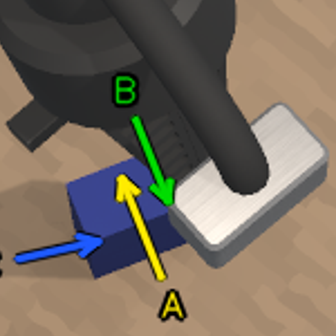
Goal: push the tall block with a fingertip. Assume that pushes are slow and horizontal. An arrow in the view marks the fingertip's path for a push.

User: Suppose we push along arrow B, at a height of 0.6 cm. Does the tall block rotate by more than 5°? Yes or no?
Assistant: Yes
